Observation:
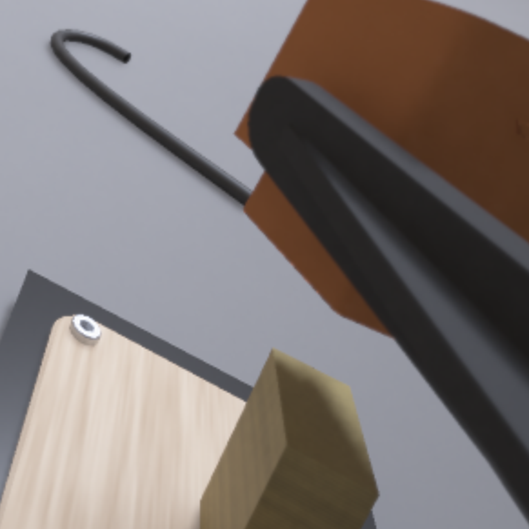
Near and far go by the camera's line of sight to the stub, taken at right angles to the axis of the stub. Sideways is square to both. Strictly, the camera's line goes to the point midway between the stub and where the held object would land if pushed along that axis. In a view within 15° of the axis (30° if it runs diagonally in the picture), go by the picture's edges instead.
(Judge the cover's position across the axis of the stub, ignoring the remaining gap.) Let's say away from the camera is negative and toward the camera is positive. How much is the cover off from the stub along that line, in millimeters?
-2.1 mm

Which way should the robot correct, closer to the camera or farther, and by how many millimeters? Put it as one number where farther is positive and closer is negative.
-2.1 mm

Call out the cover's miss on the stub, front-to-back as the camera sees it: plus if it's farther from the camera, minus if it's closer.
+2.1 mm

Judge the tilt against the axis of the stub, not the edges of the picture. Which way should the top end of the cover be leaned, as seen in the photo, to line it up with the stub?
Left

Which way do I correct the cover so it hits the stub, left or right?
right

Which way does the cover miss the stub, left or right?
left

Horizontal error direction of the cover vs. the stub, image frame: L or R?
L

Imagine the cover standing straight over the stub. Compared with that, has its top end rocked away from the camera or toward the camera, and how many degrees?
Away from the camera, 10 degrees.
